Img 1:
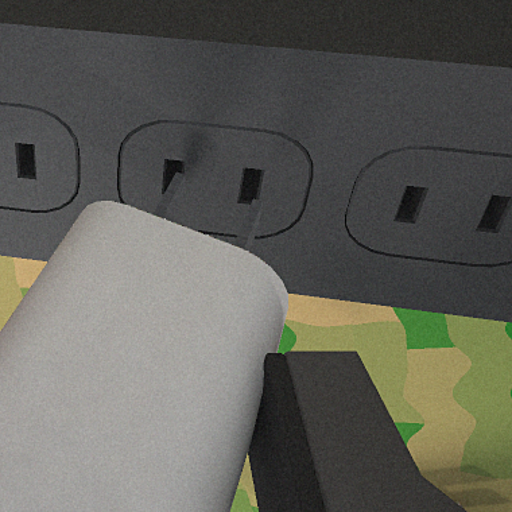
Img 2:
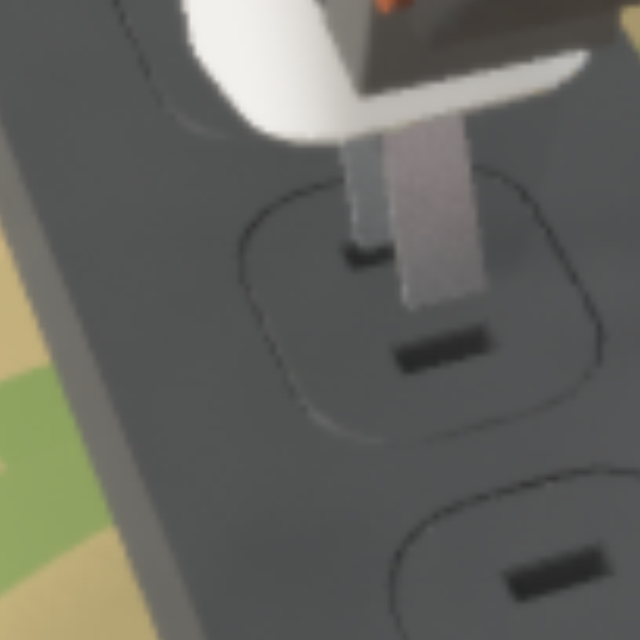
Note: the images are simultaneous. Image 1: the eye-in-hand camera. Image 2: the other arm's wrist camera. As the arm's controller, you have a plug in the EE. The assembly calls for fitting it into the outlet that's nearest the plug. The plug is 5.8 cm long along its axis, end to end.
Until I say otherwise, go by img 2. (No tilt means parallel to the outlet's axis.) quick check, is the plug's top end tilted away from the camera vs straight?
yes

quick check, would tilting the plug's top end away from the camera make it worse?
yes

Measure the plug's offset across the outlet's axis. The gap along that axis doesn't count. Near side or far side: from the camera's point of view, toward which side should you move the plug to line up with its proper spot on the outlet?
Far side

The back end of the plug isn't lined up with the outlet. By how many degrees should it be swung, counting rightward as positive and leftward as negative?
+5°

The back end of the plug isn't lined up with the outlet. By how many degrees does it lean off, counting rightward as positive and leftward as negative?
-5°
